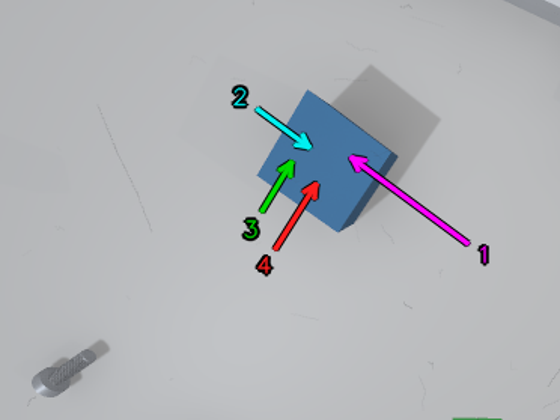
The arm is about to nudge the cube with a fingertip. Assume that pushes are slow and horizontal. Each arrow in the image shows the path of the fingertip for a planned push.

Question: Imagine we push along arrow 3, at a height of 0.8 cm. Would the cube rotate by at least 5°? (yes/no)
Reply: yes
